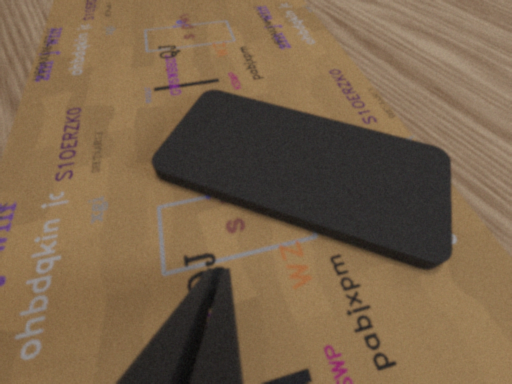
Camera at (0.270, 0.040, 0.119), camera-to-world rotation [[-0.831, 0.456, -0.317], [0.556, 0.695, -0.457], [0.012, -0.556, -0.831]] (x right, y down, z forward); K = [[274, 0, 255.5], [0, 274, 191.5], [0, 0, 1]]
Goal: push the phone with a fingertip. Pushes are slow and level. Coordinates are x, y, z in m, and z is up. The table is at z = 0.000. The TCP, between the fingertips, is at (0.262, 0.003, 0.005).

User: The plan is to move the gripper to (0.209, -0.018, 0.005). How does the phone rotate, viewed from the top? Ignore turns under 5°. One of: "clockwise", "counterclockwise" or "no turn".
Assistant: no turn

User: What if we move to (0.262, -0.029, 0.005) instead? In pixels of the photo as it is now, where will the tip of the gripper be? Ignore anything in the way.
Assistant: (186, 217)

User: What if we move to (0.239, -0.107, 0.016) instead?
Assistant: (160, 93)
